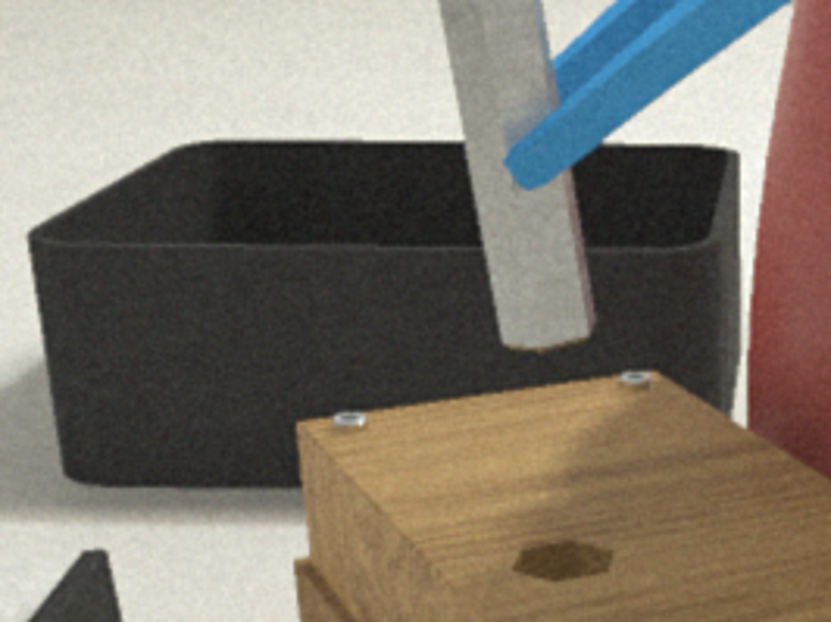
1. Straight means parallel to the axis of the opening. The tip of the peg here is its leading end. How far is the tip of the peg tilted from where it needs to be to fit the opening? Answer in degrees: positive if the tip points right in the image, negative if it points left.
+7°

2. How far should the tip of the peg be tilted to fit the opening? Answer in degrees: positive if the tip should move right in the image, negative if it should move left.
-7°

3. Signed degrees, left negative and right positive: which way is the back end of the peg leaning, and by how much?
-7°
